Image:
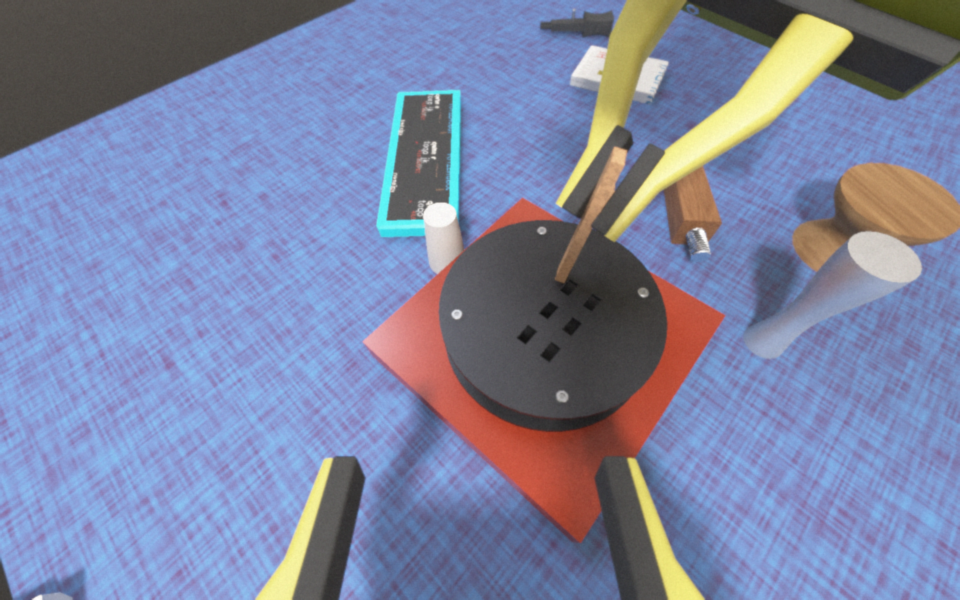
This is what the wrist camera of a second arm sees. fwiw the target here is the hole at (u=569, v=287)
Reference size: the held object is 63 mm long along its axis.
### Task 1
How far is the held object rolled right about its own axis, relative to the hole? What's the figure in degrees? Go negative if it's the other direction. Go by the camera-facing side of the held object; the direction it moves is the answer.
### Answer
23
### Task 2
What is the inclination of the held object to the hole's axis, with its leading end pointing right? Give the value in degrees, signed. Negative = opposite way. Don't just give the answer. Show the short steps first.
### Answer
Leading end at (560, 275)
50 mm back along its center line: (603, 188)
If it were straight, that would be at (583, 190)
The difference has a component of 19.3 px right
At about 3.07 px/mm, that's 19.3 / 3.07 = 6.3 mm
Its back end leans asin(6.3 / 50) = 7° that way, so its leading end points left
So: -7
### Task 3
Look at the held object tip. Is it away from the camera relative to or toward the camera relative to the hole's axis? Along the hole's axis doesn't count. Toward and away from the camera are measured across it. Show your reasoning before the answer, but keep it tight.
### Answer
Leading end at (560, 275), hole at (569, 287)
Gap along the axis ≈ 0.6 mm
Pushed straight in, it lands at (560, 276)
Its miss has a component of 8.1 px away from the camera
Scale that way ≈ 1.87 px/mm
Offset = 8.1 / 1.87 = 4.3 mm
So: away
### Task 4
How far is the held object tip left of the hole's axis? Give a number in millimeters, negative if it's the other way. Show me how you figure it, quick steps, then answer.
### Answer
Leading end at (560, 275), hole at (569, 287)
Gap along the axis ≈ 0.6 mm
Pushed straight in, it lands at (560, 276)
Its miss has a component of 11.0 px left
Scale that way ≈ 2.31 px/mm
Offset = 11.0 / 2.31 = 4.8 mm
So: 4.8
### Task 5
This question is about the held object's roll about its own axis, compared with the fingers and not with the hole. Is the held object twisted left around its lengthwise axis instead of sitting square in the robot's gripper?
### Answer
no
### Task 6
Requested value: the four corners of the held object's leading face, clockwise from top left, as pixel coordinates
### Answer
(558, 269), (565, 271), (563, 282), (555, 280)
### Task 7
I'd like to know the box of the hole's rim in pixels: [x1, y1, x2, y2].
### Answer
[559, 278, 578, 295]
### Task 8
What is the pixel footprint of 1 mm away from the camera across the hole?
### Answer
1.9
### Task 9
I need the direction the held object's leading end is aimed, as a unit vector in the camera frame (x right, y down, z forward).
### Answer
[-0.11, 0.53, 0.84]
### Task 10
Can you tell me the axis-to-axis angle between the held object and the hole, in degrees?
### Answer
8
